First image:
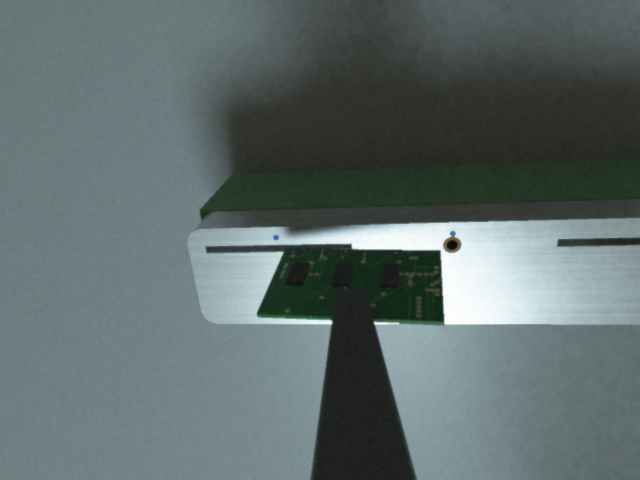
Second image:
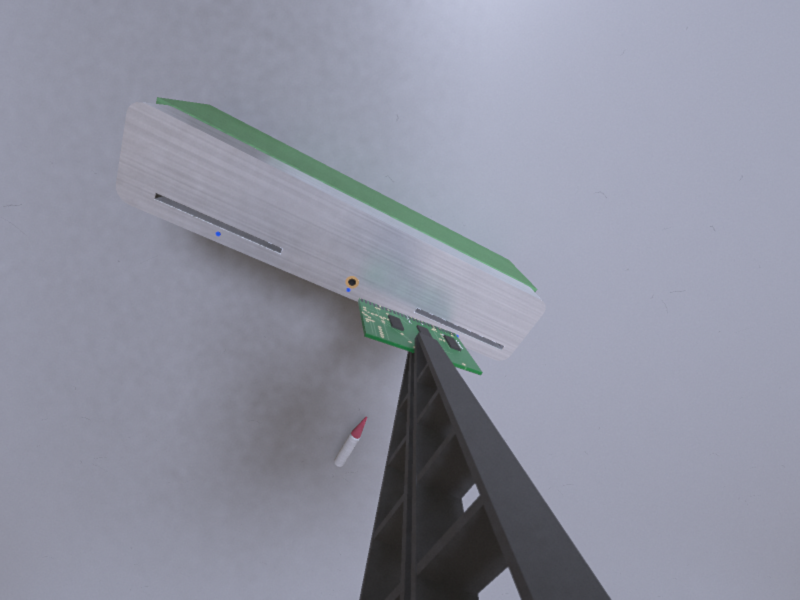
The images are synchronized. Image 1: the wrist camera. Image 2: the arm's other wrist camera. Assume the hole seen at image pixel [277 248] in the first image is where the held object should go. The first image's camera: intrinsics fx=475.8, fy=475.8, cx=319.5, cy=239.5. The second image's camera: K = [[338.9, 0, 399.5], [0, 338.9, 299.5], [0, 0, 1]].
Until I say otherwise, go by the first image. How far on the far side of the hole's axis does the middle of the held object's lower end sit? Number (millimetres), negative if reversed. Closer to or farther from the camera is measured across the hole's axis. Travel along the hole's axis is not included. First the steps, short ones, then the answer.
The first image: leading end at (360, 250), hole at (277, 248)
The second image: leading end at (408, 317), hole at (461, 329)
Let g be the gap along the axis, d the offset away from the first image's camera, and s the offset to the right in the first image
s ≈ 27.5 mm
In the first image it looks -10.0 mm out along the axis: 0.47 g + 0.87 d - 0.15 s = -10.0
In the second image it looks -13.7 mm out along the axis: 0.56 g - 0.33 d - 0.76 s = -13.7
Solving: g = 6.7 mm, d = -10.4 mm
Answer: -10.4

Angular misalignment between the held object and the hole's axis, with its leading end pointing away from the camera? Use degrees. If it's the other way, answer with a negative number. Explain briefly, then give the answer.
If it were straight, the held object would be seen about 26° from end-on
It's seen about 34° from end-on
Its back end leans 34 - 26 = 8° away from the camera, so its leading end points toward the camera
Answer: -8
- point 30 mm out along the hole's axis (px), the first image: (258, 293)
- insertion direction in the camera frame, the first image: [0.10, -0.42, 0.90]
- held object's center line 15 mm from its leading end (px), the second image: (416, 332)
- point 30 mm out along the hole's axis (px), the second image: (475, 367)
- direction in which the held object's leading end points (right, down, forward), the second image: [-0.18, -0.38, 0.91]
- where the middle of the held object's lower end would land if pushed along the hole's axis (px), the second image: (407, 310)
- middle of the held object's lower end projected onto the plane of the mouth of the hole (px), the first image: (361, 241)
